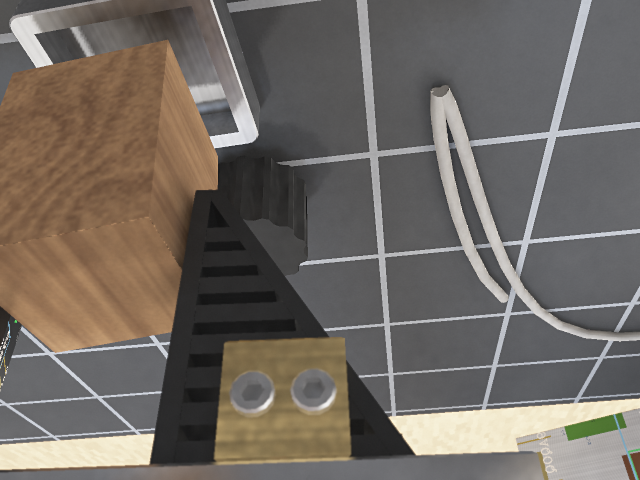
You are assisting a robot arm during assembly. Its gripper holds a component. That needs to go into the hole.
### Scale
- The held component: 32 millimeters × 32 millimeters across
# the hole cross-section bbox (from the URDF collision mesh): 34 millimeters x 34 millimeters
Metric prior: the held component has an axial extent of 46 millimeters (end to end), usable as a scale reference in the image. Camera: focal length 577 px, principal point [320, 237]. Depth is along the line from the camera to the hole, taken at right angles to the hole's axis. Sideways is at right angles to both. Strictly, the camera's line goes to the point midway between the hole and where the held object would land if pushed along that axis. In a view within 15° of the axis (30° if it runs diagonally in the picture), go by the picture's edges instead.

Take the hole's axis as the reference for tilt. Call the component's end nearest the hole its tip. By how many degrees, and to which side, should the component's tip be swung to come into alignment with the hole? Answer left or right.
4 degrees, right
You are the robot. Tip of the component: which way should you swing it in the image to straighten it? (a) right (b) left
a
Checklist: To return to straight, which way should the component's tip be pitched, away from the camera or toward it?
The tip should be pitched 3° toward the camera.
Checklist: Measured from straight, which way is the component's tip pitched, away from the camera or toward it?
The tip is pitched 3° away from the camera.
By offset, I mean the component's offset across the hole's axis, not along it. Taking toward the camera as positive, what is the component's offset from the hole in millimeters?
-2.5 mm
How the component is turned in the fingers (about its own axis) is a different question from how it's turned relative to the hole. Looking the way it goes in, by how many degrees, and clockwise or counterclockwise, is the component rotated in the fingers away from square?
It's rotated 8° counterclockwise away from square.
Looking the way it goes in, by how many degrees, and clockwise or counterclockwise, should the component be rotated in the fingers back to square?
It should be rotated 8° clockwise back to square.
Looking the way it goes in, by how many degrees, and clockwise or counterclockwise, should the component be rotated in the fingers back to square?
It should be rotated 8° clockwise back to square.
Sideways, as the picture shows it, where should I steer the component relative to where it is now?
Further right
